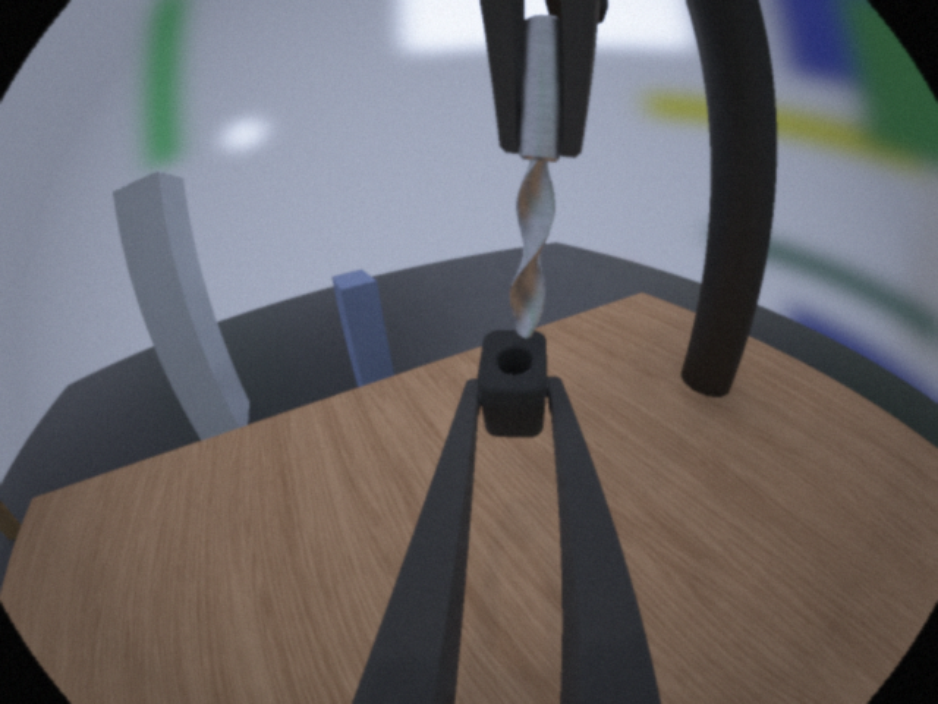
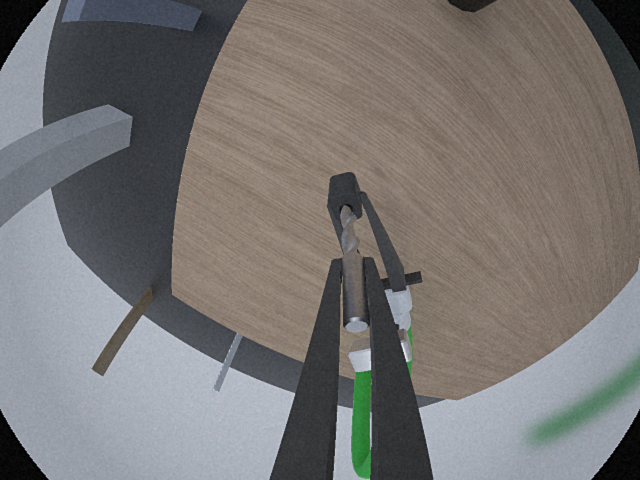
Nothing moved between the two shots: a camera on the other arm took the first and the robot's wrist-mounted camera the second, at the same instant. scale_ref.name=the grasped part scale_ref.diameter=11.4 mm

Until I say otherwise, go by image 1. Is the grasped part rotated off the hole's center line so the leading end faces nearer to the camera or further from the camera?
nearer
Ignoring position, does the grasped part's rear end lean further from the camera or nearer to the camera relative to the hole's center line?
further
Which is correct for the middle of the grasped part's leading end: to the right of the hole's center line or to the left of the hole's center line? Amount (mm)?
3.2 mm right
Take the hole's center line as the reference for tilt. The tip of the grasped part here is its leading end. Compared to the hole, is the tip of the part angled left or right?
Left.
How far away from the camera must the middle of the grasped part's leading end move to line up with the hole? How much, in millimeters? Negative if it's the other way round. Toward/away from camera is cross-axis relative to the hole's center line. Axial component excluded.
-6.2
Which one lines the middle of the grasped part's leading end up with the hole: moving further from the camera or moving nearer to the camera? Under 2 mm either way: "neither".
nearer
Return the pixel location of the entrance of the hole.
[514, 360]
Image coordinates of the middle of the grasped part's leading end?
[523, 329]
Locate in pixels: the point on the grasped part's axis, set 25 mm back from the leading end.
[531, 256]
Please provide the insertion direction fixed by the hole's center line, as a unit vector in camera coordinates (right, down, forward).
[0.13, 0.70, 0.70]
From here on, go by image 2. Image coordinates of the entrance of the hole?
[346, 210]
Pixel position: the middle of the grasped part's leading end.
[347, 211]
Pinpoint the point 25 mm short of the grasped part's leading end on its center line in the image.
[349, 229]
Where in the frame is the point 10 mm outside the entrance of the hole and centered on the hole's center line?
[346, 219]
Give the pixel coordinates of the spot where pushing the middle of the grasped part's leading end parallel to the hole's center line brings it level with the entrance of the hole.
[347, 203]
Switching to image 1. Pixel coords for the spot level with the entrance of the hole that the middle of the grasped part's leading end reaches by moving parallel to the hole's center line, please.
[523, 347]
